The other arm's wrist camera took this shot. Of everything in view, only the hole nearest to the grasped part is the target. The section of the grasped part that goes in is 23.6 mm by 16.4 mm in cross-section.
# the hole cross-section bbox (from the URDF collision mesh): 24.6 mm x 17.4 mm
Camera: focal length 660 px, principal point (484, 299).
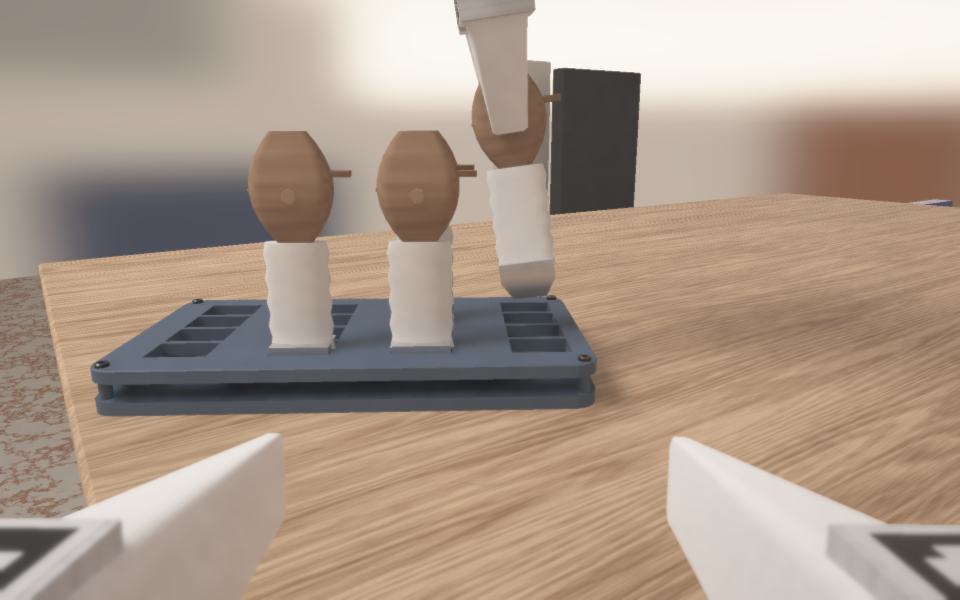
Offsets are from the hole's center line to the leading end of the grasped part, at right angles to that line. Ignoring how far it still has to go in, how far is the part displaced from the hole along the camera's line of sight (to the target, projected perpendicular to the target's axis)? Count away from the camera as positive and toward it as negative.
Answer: +4.8 mm
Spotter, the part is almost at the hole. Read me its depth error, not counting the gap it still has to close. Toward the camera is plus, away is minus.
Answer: -4.8 mm
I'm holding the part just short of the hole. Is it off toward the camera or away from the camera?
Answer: It's off away from the camera.
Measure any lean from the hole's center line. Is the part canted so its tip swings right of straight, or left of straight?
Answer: Right
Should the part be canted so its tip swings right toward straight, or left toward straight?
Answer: Left
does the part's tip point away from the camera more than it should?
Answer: no
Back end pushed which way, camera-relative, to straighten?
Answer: Toward the camera.
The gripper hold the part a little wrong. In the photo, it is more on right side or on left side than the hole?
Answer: Left side
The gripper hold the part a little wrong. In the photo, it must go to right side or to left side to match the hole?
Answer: Right side
